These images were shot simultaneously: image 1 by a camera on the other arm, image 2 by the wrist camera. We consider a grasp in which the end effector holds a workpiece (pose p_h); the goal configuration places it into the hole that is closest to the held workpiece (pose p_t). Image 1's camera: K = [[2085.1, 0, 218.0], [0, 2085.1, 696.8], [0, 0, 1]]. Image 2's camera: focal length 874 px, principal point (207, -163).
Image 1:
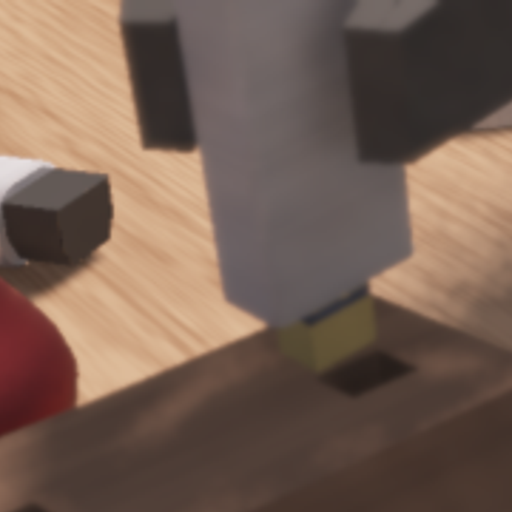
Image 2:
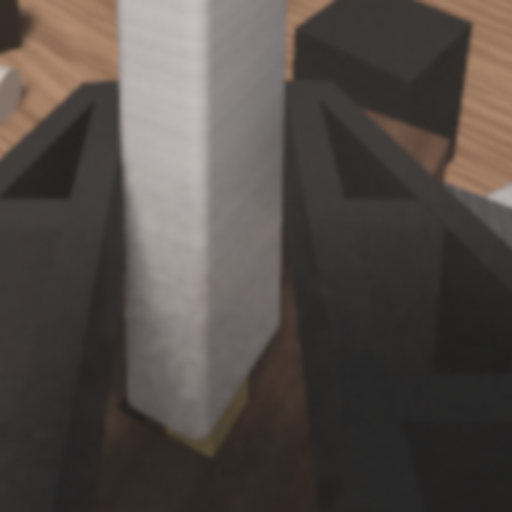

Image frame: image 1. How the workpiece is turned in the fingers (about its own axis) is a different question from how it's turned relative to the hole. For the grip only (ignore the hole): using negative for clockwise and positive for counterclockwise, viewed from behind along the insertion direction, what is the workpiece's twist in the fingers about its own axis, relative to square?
-30°

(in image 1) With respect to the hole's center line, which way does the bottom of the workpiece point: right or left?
right

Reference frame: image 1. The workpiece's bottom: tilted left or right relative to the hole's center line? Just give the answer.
right

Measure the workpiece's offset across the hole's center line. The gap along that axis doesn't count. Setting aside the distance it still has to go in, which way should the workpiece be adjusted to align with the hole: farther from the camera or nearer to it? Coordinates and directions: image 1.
Nearer

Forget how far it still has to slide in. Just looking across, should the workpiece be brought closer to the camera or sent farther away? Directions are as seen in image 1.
closer

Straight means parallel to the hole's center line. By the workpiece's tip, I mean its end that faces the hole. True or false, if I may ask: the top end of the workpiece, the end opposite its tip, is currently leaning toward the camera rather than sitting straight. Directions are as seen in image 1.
True

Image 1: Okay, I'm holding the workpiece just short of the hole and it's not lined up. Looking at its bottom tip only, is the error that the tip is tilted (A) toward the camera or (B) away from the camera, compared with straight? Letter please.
B
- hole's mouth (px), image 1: (366, 373)
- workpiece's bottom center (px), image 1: (328, 346)
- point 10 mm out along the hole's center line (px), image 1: (357, 254)
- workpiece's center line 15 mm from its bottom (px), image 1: (306, 177)
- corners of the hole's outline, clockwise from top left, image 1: (312, 378), (378, 349), (420, 368), (354, 398)
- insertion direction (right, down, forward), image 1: [0.11, 0.82, 0.57]
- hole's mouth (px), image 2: (160, 390)
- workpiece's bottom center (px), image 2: (207, 418)
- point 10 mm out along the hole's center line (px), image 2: (159, 309)
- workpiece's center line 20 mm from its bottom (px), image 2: (207, 221)
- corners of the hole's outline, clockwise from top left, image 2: (157, 348), (204, 374), (164, 437), (115, 407)
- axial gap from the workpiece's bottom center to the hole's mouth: 0.6 mm
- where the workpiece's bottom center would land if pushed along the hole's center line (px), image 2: (207, 423)
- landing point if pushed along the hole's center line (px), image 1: (328, 352)

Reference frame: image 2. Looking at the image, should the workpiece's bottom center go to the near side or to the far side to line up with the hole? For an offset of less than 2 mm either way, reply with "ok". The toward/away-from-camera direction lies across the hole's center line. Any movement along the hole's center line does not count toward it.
far side

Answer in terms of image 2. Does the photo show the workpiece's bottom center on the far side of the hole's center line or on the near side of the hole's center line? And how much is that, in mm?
3.1 mm to the near side
